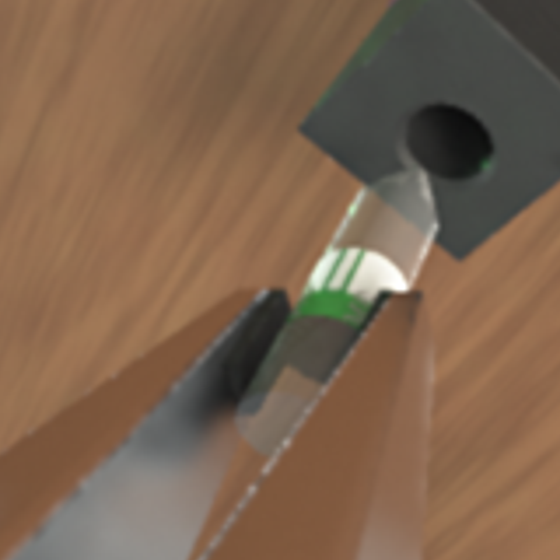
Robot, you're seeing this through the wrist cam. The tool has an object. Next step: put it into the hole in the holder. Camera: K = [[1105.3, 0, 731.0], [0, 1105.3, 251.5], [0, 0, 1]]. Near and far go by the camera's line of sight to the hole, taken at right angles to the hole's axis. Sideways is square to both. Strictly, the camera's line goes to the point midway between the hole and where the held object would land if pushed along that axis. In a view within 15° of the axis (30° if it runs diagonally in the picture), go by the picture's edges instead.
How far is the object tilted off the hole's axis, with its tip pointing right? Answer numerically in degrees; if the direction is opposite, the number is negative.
-1
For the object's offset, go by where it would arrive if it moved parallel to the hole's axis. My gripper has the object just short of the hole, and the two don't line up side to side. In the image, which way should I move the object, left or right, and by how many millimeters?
Right, 2 mm
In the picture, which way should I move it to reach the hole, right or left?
right
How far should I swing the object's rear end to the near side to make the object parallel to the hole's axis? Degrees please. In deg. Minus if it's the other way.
1
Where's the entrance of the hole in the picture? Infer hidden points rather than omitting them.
[447, 147]
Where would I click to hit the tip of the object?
[416, 175]
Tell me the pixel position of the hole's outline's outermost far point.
[430, 178]
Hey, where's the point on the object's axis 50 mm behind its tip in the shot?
[289, 426]
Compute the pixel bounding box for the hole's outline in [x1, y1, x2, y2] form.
[402, 107, 491, 184]
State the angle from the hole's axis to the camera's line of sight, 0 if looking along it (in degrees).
34 degrees
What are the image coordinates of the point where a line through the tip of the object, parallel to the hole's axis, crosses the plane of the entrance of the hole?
[433, 143]
